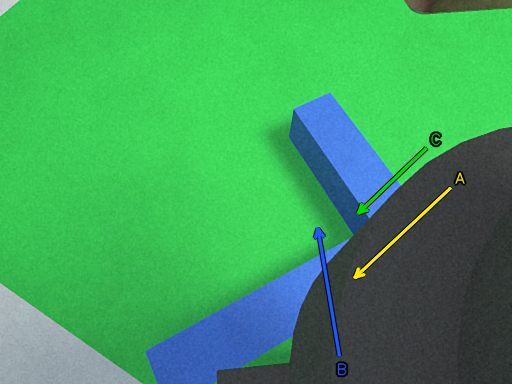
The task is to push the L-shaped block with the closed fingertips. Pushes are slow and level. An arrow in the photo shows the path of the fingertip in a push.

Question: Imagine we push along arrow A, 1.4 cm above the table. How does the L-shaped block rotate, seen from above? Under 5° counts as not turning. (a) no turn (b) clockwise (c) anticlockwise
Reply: b

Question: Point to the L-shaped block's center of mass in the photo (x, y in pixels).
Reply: (317, 247)
